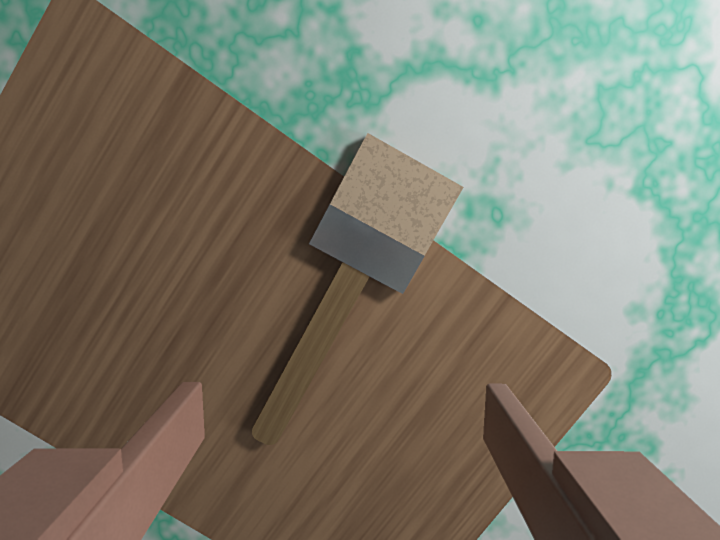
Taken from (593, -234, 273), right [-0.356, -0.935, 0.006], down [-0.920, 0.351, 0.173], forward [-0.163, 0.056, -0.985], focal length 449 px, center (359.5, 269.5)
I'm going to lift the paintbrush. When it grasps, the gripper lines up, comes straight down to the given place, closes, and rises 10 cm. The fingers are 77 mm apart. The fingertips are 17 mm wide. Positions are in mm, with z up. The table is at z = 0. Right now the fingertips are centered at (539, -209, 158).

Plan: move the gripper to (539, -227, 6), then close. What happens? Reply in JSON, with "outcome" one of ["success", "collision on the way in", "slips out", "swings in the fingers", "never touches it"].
{"outcome": "success"}

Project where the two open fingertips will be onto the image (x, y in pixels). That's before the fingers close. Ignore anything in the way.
(315, 279) and (442, 280)

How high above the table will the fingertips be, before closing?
6 mm
